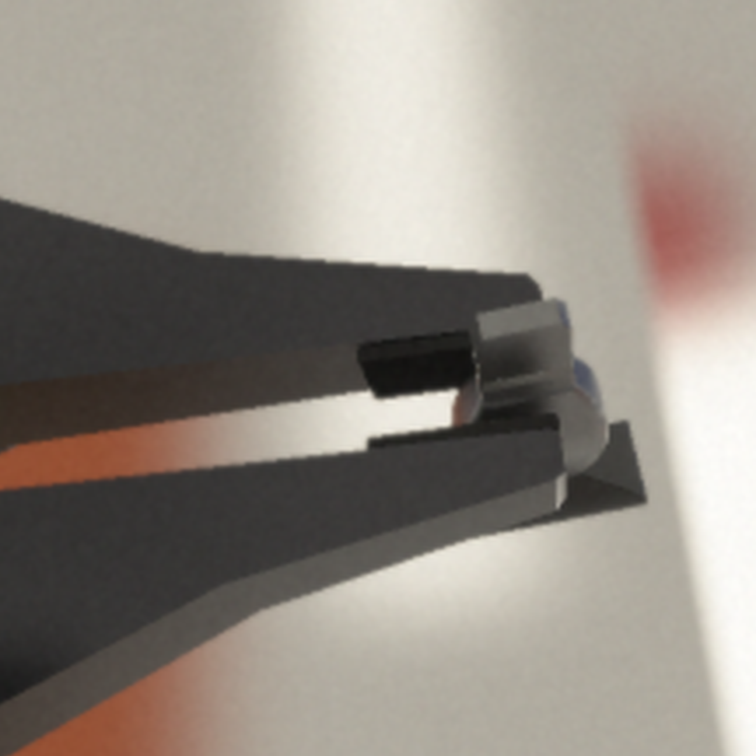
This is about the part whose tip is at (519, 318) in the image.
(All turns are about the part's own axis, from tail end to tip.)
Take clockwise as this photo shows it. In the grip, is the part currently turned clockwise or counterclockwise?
counterclockwise
